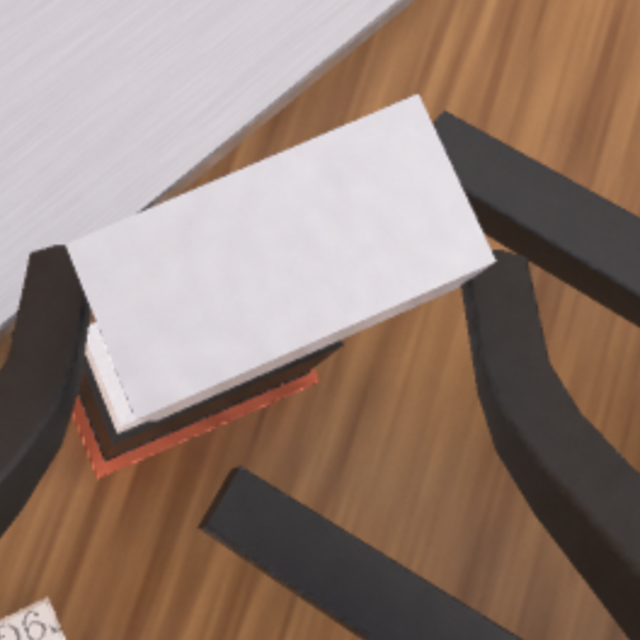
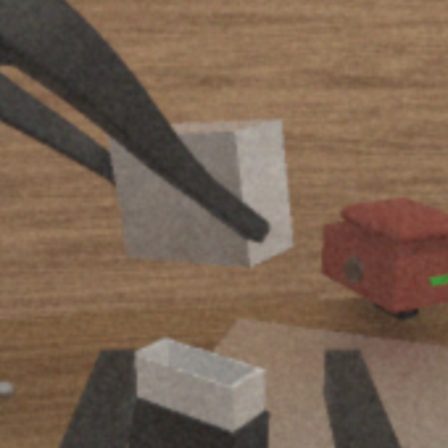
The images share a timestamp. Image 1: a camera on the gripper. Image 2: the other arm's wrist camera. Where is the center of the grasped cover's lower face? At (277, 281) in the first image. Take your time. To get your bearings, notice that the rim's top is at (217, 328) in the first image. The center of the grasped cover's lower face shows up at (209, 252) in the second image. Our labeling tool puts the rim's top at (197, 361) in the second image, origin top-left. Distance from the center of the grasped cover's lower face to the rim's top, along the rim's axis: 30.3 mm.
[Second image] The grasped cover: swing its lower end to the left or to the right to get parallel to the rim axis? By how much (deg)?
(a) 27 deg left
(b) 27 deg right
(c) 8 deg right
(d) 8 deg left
d

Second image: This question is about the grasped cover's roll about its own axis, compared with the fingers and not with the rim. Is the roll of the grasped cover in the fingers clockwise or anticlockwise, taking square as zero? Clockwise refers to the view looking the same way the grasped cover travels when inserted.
anticlockwise

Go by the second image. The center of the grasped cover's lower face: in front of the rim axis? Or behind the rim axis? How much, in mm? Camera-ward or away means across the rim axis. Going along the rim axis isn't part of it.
3 mm in front

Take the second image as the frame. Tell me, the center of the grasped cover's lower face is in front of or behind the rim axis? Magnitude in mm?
3 mm in front

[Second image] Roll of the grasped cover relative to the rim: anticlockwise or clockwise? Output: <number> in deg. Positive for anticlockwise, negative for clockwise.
0

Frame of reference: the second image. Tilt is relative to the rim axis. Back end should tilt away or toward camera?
toward
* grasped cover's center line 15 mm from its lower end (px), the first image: (278, 268)
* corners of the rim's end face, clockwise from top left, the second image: (130, 354), (165, 337), (265, 369), (233, 389)
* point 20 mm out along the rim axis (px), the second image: (197, 288)
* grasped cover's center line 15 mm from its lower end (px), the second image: (201, 191)
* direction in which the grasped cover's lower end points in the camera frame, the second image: [0.11, 0.94, 0.32]
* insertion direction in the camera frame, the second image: [-0.02, 0.93, 0.38]
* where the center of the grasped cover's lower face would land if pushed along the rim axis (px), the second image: (208, 366)
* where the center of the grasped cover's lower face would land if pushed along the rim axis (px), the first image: (246, 320)

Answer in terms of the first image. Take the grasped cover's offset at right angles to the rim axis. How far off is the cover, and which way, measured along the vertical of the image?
1 mm toward the top

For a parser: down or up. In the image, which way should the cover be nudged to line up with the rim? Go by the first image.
down
